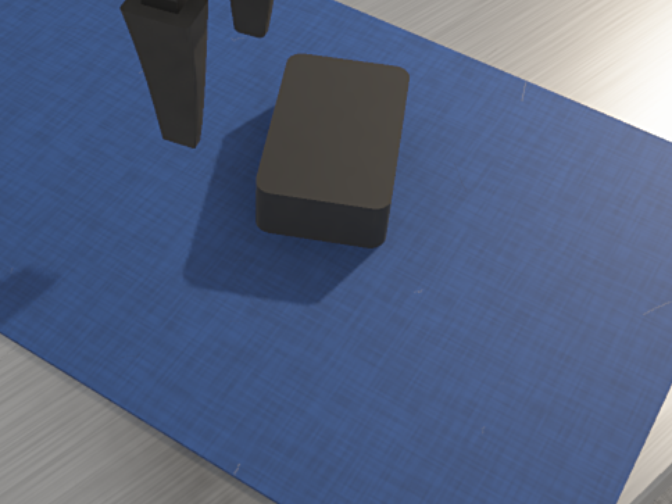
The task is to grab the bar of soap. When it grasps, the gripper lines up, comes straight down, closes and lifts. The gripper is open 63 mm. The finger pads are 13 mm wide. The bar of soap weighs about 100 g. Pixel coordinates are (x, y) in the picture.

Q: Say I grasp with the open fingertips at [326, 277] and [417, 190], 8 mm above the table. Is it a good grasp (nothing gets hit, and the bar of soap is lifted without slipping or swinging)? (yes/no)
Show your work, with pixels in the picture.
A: Way in: clear.
The fingers overlap it by 18 mm from their tips.
They meet a corner or a slope.
That's too steep for friction to hold.
Answer: no
